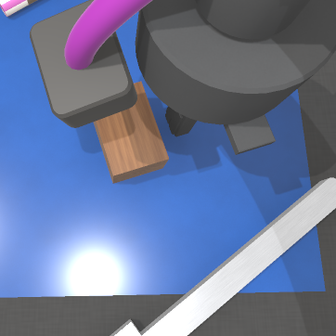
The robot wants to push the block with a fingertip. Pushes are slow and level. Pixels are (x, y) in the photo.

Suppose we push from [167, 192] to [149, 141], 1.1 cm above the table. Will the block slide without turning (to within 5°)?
No.
